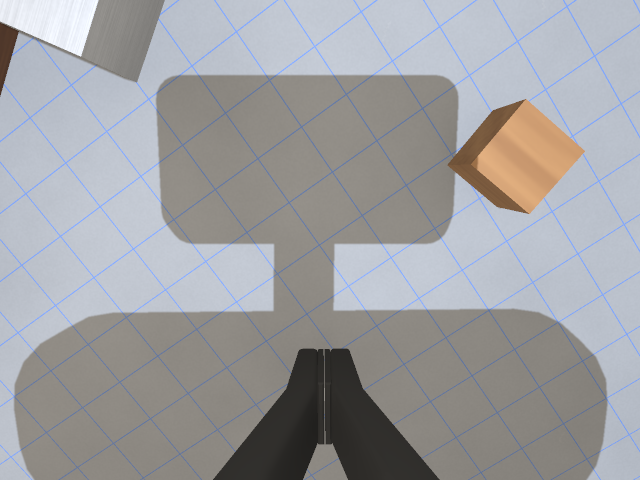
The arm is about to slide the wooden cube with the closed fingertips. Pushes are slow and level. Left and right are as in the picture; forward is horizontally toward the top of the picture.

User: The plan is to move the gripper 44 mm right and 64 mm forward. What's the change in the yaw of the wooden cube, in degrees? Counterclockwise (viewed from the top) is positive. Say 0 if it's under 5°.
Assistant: -35
